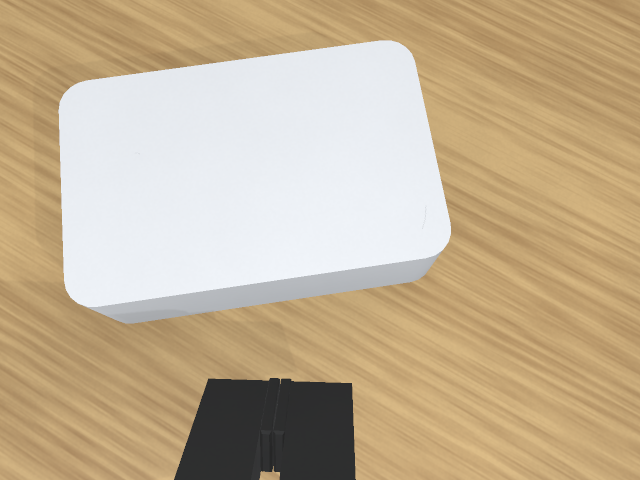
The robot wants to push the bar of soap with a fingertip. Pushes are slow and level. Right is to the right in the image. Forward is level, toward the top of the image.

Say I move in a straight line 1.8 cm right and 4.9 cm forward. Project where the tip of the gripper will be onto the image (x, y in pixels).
(360, 186)

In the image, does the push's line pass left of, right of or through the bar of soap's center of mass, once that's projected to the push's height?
Right of it

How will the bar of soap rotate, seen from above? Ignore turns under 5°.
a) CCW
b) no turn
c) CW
a

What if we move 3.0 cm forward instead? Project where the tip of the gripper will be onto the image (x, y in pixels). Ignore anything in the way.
(283, 262)

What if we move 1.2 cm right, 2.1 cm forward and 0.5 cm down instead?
(332, 305)
